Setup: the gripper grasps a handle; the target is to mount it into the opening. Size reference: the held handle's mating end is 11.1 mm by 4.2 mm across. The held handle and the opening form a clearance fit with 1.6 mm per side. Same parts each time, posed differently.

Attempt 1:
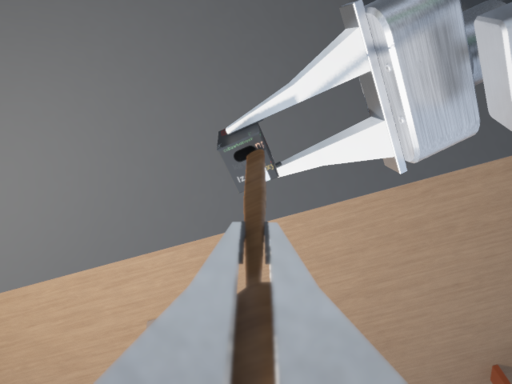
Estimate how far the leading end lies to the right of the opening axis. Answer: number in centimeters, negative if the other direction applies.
0.63

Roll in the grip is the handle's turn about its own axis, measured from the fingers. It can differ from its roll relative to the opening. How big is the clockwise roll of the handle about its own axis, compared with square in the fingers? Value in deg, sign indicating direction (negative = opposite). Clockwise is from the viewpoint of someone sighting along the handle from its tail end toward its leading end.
-27

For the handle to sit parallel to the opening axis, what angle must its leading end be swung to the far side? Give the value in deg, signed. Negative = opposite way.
1
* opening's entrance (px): (245, 153)
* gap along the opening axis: 0.04 cm

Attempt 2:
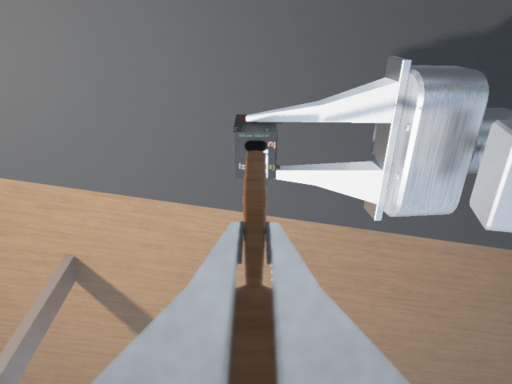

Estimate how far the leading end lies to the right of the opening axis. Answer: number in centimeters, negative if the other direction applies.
0.00

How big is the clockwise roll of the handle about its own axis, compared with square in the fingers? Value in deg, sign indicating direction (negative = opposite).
0

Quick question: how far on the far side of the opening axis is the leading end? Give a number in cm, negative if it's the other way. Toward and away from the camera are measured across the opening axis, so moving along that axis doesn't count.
0.00

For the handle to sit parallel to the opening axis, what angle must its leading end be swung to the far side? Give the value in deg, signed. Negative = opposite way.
0
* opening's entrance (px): (255, 146)
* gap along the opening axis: 1.23 cm

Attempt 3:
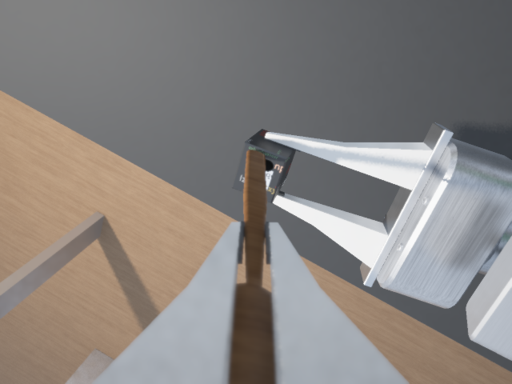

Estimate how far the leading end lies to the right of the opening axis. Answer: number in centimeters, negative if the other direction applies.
-0.38

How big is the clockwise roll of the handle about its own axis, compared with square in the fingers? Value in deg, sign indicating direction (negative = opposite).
18

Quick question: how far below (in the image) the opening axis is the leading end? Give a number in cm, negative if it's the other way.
-0.69

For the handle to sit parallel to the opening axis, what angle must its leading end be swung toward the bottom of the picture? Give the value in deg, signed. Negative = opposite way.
5
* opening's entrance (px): (262, 163)
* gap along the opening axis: 0.10 cm

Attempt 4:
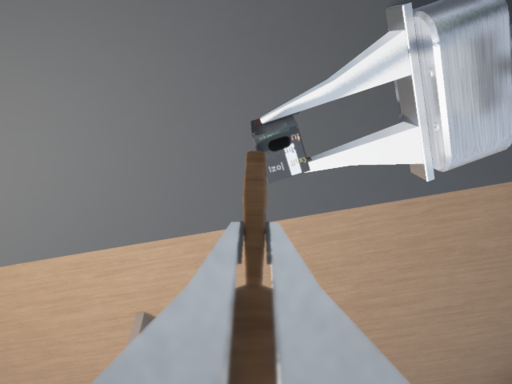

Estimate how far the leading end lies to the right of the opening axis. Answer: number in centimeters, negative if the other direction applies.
-1.49

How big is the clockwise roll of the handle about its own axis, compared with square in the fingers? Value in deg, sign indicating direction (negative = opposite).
0

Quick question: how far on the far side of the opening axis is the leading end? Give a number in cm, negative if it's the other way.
0.17

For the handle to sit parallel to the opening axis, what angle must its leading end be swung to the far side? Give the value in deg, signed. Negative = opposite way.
2
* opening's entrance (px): (279, 143)
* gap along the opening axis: 0.13 cm
